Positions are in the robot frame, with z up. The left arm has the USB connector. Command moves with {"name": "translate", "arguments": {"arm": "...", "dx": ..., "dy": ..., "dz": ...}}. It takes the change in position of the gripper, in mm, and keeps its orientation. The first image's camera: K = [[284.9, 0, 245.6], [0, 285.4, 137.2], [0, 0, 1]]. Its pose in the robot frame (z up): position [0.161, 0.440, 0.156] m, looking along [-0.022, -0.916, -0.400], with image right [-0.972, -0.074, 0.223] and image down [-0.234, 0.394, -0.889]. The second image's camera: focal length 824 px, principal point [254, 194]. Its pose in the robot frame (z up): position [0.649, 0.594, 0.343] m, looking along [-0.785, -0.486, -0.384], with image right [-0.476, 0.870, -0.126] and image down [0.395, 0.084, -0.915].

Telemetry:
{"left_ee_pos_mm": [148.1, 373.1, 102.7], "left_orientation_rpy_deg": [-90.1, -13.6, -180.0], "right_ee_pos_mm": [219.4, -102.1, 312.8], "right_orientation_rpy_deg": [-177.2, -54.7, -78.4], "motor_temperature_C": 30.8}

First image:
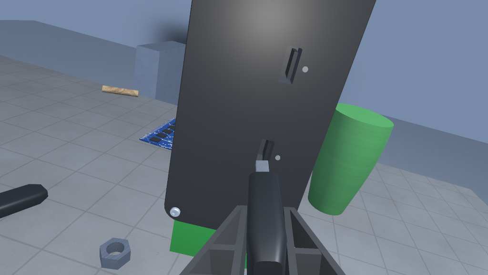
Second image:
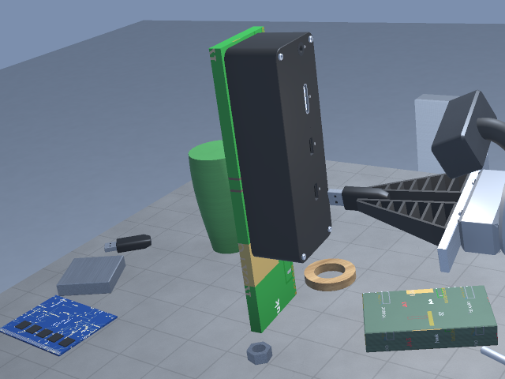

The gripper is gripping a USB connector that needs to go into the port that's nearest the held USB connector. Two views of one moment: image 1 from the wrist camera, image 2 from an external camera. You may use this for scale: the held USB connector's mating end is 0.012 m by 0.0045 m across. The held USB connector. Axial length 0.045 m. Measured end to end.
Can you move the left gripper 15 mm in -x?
{"name": "translate", "arguments": {"arm": "left", "dx": -15.0, "dy": 0.0, "dz": 0.0}}
